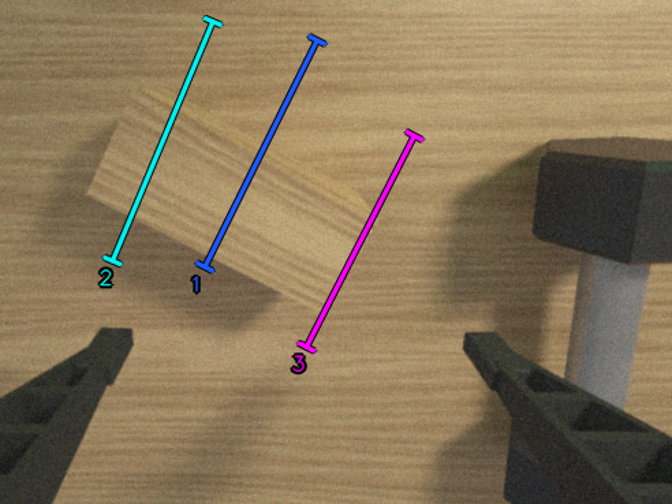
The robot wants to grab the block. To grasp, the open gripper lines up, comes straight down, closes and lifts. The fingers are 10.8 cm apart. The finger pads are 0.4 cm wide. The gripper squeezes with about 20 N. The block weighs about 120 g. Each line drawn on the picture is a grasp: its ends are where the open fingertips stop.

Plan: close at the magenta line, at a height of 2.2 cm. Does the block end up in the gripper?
No.
